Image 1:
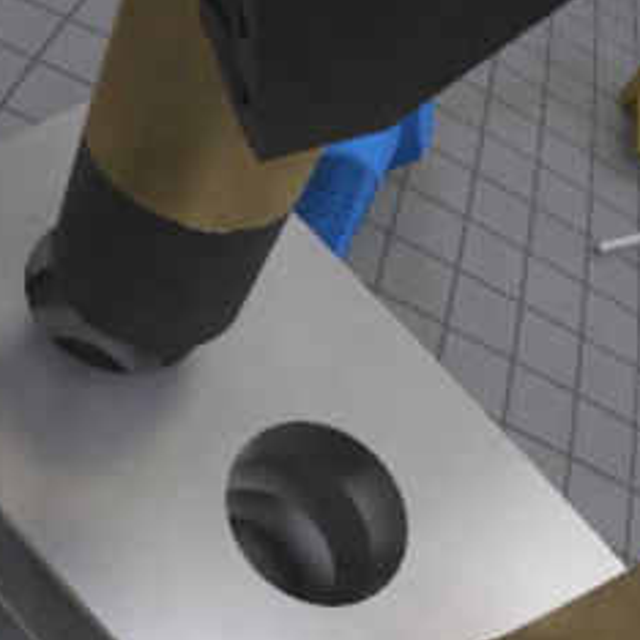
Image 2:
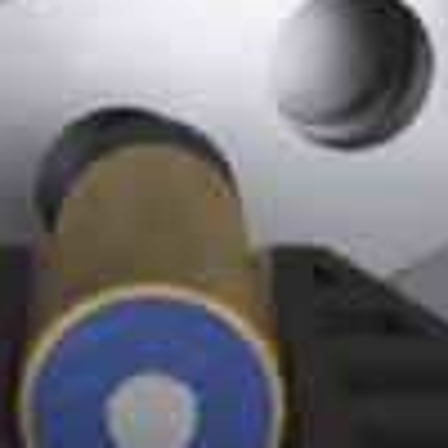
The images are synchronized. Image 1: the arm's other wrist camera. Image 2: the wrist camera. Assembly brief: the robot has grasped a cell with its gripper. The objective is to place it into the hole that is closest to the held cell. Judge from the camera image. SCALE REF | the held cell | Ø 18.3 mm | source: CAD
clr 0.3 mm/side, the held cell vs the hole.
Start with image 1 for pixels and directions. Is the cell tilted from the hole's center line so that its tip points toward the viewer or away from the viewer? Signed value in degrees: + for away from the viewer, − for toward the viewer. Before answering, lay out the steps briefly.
If it were straight, the cell would be seen about 39° from end-on
It's seen about 43° from end-on
Its tail end leans 43 - 39 = 4° away from the viewer, so its tip points toward the viewer
Answer: -4

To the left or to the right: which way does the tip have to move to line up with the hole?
Left

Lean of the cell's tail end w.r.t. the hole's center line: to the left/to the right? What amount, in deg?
Left, 3 deg

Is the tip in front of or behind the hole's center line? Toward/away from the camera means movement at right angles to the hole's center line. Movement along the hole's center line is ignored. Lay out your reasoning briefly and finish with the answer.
Image 1: tip at (147,272), hole at (118,290)
Image 2: tip at (151,201), hole at (121,190)
Let g be the gap along the axis, d the offset away from image 1's camera, and s the offset to the right in image 1
s ≈ 1.8 mm
In image 1 it looks 2.6 mm out along the axis: 0.61 g + 0.79 d - 0.01 s = 2.6
In image 2 it looks 2.1 mm out along the axis: 0.22 g - 0.79 d - 0.57 s = 2.1
Solving: g = 6.9 mm, d = -2.0 mm
Answer: In front
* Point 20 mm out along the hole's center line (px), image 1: (180,156)
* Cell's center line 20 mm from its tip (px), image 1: (212,106)
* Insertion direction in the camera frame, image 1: [-0.34, 0.50, 0.80]
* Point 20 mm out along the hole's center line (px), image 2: (137,233)
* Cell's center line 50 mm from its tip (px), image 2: (151,345)
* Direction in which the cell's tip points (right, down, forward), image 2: [0.00, -0.17, 0.99]
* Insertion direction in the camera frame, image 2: [-0.09, -0.16, 0.98]
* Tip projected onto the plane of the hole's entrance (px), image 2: (145,187)
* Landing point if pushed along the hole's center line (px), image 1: (128,312)
